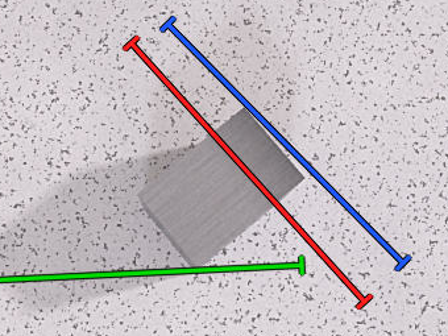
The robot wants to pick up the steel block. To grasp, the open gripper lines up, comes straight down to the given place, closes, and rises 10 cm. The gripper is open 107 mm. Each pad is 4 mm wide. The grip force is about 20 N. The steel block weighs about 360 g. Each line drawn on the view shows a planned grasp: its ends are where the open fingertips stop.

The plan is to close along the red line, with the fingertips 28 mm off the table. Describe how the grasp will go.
It's held firmly, and lifts cleanly.
